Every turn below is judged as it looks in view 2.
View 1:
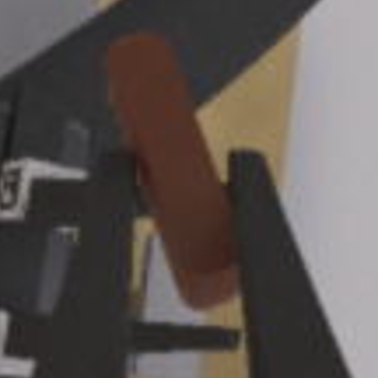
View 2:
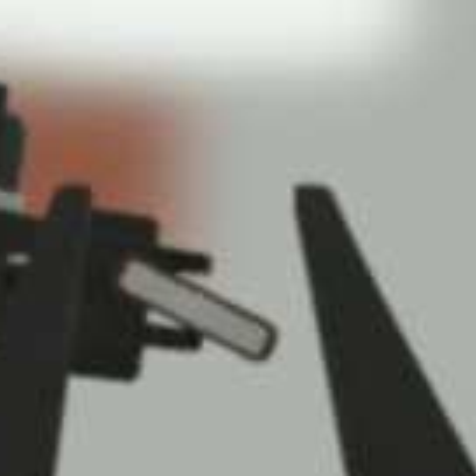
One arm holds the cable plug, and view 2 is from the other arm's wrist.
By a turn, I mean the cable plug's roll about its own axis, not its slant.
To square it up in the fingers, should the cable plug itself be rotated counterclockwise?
Yes
